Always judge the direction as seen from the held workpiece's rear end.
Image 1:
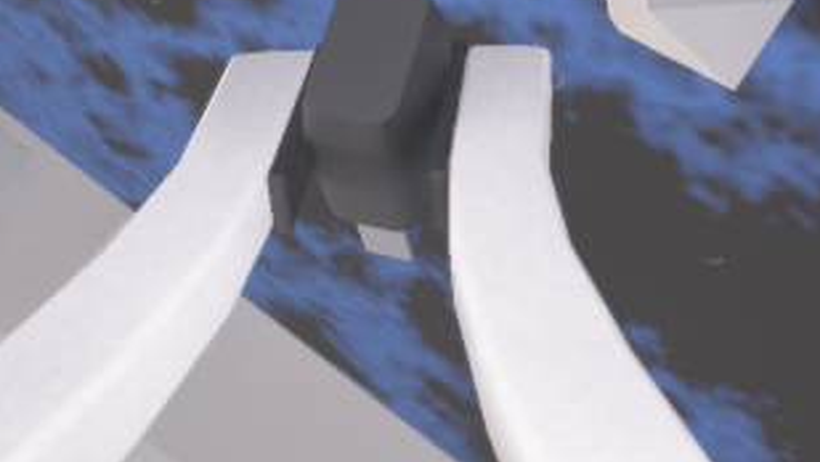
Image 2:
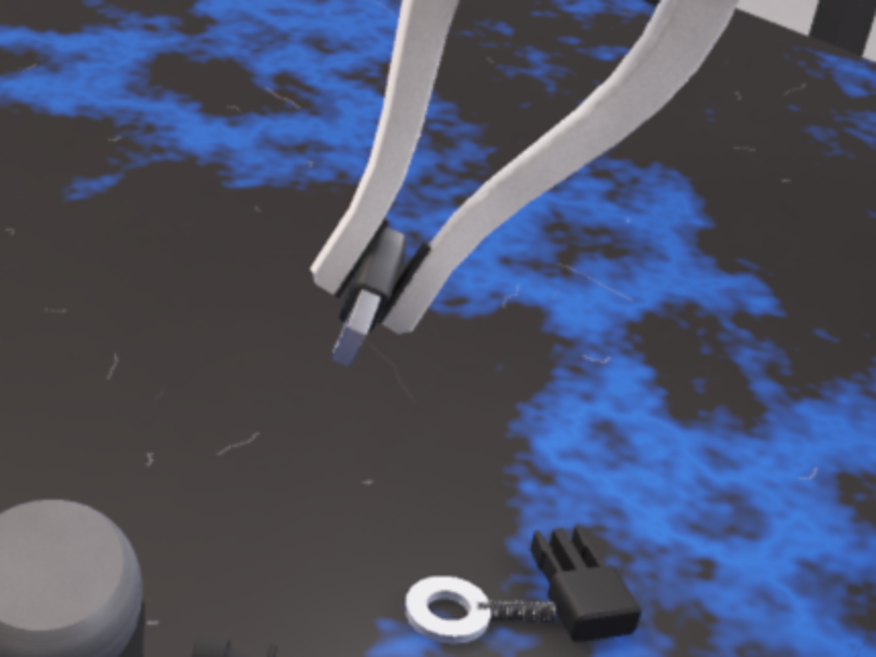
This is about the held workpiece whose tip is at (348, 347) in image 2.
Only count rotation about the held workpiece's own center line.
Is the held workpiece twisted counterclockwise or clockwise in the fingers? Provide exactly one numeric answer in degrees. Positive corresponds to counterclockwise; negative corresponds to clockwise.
-13.2
